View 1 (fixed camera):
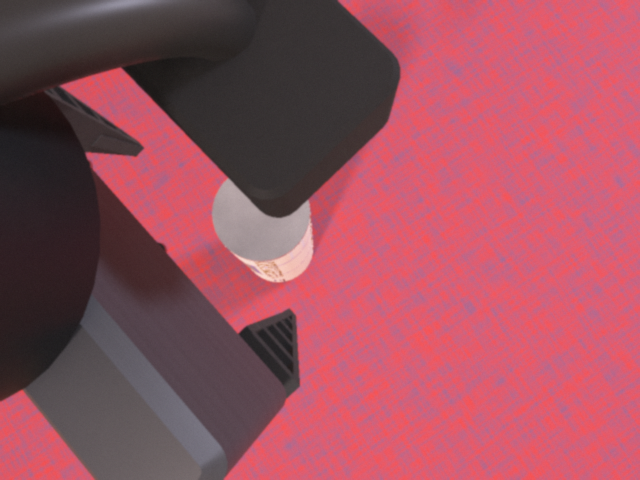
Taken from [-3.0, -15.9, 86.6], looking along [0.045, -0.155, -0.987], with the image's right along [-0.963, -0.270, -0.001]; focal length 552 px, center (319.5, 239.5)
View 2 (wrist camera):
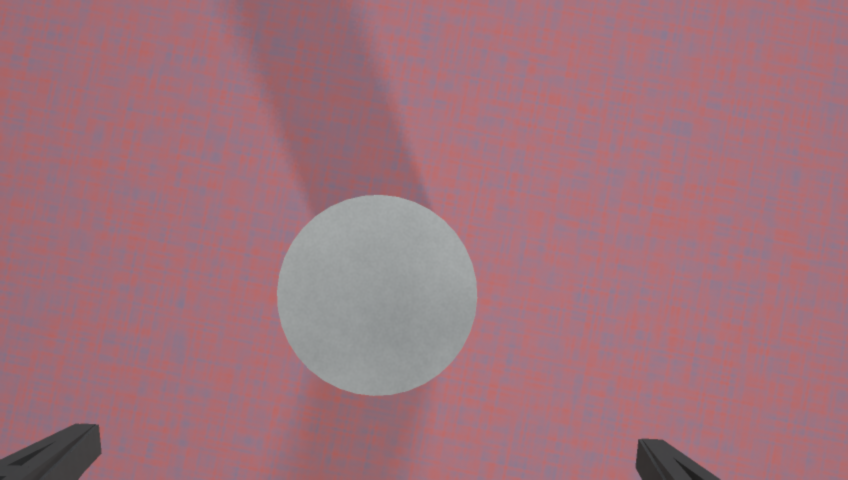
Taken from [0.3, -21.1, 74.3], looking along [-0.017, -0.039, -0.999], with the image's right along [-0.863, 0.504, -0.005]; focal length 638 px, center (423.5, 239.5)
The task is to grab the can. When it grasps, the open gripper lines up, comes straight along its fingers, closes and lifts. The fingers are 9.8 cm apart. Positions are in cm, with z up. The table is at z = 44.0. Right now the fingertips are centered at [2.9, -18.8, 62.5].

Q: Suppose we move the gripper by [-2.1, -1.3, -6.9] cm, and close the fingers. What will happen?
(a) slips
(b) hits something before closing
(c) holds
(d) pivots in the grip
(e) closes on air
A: c

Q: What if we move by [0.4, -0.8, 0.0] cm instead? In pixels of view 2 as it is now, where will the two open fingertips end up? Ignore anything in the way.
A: [61, 412] and [595, 427]

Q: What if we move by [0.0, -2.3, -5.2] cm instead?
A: [157, 309] and [526, 318]
